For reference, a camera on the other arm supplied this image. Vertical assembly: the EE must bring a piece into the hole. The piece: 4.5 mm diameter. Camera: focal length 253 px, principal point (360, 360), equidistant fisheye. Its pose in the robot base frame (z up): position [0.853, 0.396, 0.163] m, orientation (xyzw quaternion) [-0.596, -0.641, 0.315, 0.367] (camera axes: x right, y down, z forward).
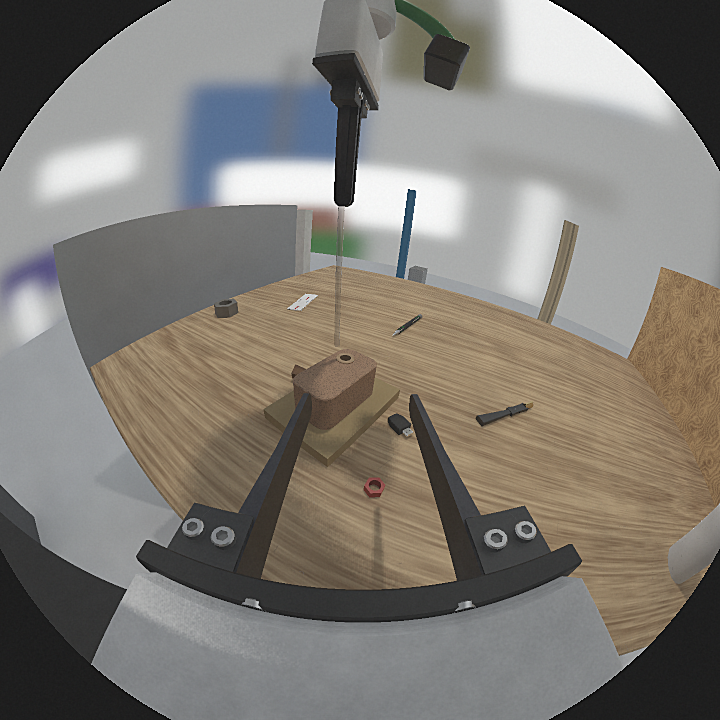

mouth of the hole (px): (345, 357)
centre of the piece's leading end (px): (336, 345)
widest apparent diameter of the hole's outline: 11 px
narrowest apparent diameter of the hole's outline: 6 px
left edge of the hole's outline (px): (339, 357)
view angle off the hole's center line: 58°
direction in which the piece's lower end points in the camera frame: [-0.06, 0.82, 0.57]
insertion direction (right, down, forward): [-0.09, 0.84, 0.53]
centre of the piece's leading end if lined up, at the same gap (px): (346, 344)
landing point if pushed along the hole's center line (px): (336, 358)
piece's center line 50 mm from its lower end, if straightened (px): (340, 288)

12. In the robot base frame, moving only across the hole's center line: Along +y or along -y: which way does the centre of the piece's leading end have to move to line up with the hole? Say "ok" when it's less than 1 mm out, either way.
+y

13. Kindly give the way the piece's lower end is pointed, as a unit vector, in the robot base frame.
[-0.04, 0.03, -1.00]

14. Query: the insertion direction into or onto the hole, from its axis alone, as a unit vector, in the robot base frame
[0.00, 0.00, -1.00]

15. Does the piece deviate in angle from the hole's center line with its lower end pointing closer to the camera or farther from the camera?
farther

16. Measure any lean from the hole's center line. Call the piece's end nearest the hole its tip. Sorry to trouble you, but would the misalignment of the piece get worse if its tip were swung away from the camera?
Yes

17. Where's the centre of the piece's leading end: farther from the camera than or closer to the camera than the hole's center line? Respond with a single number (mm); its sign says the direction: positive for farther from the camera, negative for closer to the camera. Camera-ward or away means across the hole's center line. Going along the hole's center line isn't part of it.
-2.2

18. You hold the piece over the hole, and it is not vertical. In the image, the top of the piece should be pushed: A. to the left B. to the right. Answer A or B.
B

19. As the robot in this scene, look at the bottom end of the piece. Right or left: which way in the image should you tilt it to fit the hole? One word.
left
